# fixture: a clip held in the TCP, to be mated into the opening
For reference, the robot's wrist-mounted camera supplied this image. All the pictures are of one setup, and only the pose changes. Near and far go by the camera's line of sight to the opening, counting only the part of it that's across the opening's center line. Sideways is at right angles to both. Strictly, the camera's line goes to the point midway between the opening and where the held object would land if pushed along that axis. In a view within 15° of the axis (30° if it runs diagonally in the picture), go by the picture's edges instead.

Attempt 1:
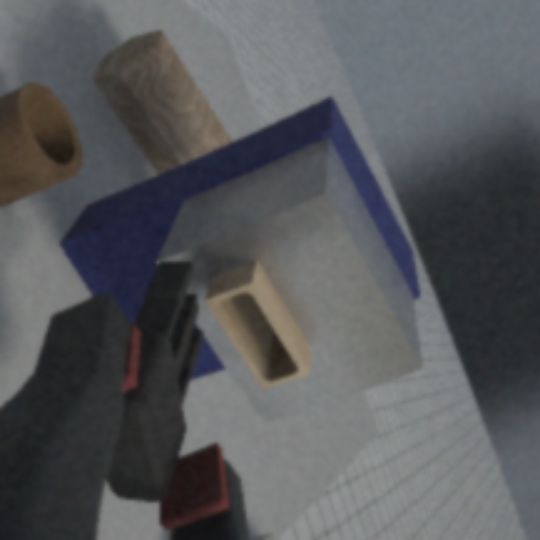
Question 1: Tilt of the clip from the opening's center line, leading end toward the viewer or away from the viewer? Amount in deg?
Toward, 5.3 degrees
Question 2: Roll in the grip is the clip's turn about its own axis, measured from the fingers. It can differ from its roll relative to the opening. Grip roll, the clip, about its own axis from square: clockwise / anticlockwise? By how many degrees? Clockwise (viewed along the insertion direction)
Clockwise, 23.4 degrees

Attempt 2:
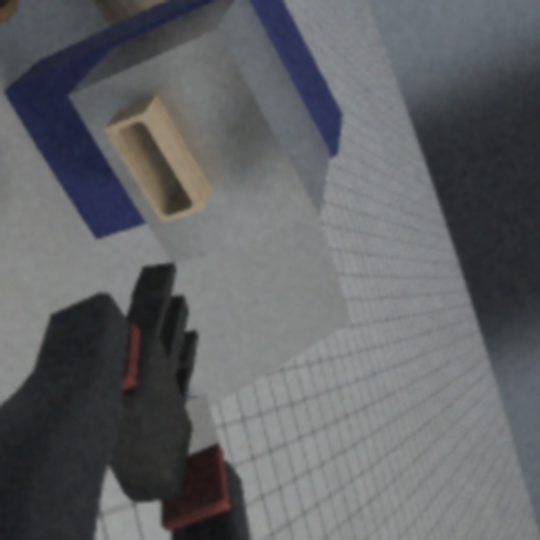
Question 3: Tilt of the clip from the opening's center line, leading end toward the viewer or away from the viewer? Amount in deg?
Away, 5.4 degrees
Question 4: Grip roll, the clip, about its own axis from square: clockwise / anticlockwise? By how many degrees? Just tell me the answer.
Clockwise, 15.0 degrees

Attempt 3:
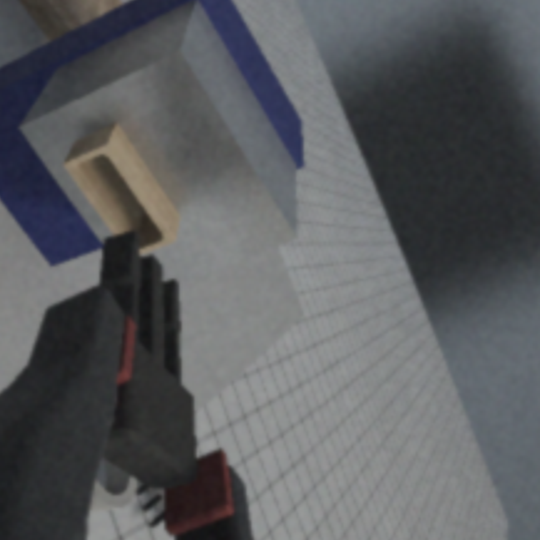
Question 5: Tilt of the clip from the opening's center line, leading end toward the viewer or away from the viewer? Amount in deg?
Toward, 12.0 degrees
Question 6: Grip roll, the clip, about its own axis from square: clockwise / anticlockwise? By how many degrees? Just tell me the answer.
Clockwise, 7.1 degrees

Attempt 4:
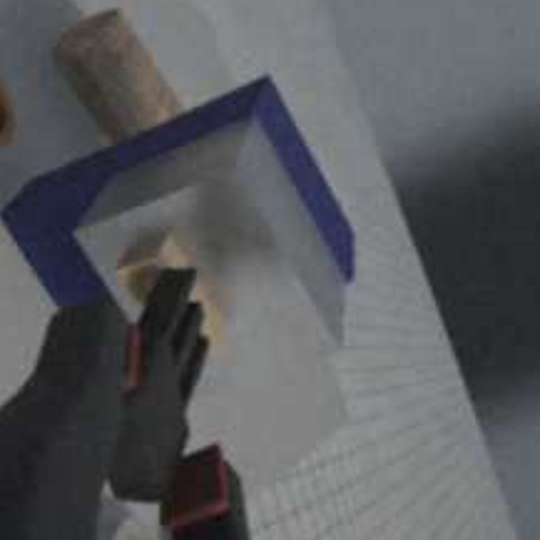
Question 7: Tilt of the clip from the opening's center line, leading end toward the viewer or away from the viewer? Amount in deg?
Toward, 1.7 degrees
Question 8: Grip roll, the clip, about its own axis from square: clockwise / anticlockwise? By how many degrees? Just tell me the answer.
Clockwise, 20.5 degrees

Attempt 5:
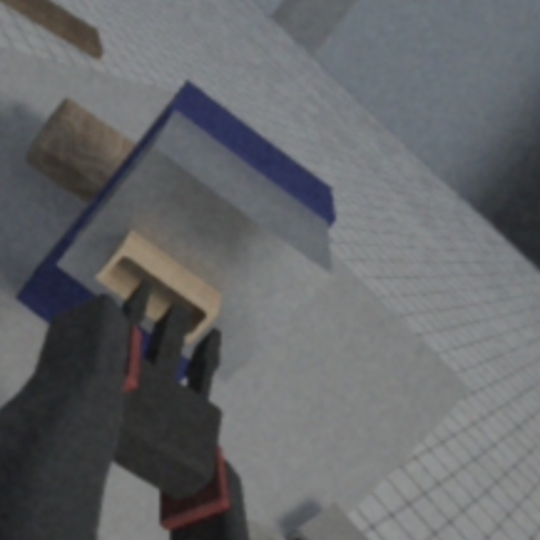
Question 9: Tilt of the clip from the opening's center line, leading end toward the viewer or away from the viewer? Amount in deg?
Toward, 1.5 degrees
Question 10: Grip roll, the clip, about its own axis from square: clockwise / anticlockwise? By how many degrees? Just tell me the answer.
Anticlockwise, 25.0 degrees

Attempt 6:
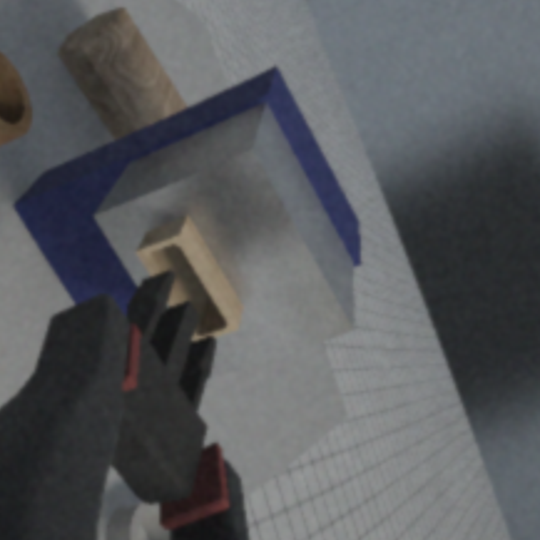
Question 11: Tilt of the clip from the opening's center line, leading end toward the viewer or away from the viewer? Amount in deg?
0.0 degrees
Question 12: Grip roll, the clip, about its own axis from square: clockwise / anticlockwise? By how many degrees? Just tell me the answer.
0.0 degrees

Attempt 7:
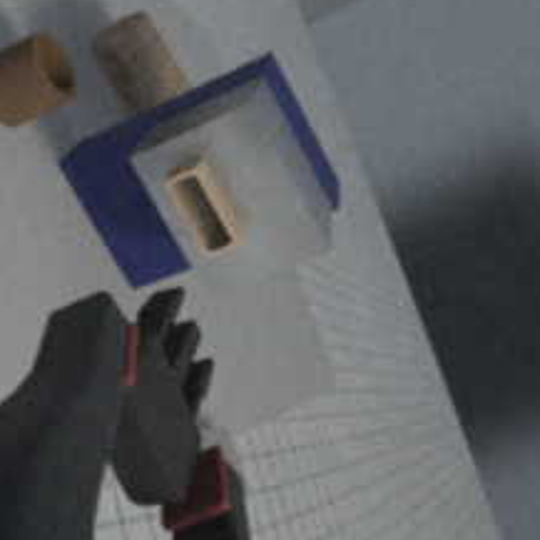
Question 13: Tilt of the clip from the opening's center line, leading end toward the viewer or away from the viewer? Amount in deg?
Away, 4.9 degrees
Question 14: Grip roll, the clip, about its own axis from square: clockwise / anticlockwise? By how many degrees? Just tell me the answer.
Clockwise, 7.4 degrees

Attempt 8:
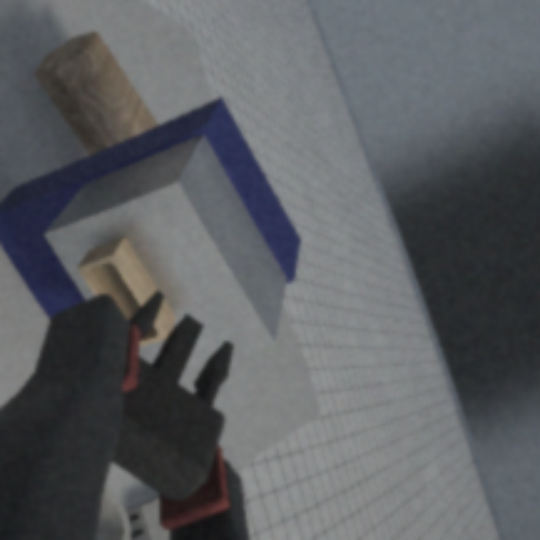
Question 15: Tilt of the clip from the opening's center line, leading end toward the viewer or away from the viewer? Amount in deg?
Away, 6.9 degrees
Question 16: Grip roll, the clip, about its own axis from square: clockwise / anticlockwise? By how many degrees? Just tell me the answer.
Anticlockwise, 26.8 degrees
